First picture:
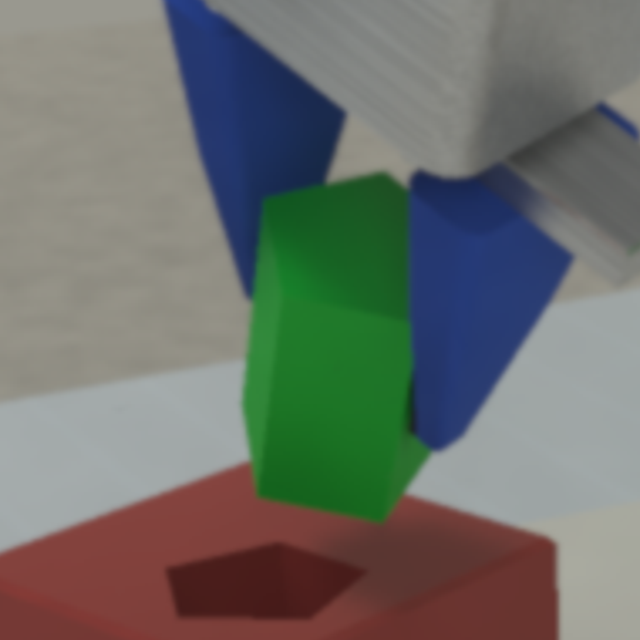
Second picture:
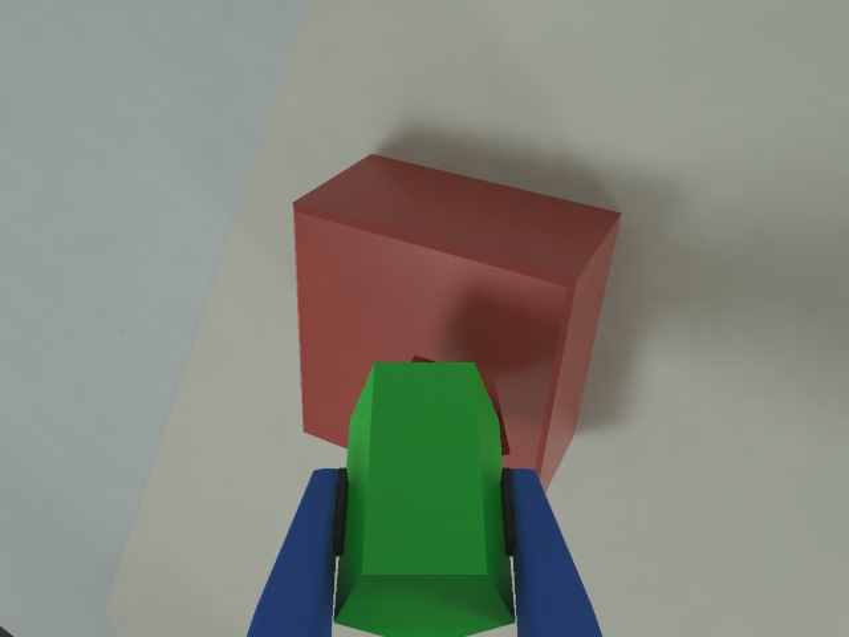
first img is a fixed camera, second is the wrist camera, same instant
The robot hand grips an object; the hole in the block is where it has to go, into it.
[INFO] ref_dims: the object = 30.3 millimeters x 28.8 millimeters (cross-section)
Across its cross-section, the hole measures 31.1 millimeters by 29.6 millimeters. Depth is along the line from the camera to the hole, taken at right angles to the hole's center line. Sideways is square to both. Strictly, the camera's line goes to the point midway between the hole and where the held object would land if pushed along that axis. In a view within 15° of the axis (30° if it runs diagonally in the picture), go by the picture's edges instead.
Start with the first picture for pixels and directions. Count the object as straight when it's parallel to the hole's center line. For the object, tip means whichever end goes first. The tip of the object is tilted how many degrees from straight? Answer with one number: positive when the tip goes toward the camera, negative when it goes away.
-29°
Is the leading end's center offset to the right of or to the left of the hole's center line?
right
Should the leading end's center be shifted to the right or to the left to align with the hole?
left
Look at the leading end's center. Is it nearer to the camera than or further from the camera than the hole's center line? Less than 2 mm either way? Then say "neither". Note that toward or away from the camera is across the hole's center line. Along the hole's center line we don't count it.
further
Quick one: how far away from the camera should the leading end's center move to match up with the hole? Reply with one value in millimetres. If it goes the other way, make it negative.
-9.8
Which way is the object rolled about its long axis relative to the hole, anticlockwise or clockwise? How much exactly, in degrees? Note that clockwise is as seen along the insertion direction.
0°
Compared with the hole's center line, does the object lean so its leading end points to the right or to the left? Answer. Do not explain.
left
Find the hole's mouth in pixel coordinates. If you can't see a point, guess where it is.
(260, 582)
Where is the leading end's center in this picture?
(334, 447)
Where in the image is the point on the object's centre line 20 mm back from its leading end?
(349, 355)
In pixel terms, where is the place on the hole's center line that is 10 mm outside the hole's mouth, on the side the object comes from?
(256, 520)
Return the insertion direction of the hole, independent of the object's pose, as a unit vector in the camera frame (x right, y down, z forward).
[0.00, 0.91, 0.42]
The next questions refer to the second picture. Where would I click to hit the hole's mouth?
(449, 414)
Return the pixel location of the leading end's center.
(424, 404)
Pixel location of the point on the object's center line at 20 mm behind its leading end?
(424, 493)
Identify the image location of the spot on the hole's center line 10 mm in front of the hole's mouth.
(430, 440)
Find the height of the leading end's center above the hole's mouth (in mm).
17.1
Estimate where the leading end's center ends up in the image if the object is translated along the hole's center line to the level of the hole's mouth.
(459, 360)
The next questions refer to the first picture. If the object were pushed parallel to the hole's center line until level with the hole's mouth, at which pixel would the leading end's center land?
(340, 552)
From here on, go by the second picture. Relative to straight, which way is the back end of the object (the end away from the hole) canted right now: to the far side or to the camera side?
Far side
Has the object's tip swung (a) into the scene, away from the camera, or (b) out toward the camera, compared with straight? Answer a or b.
b
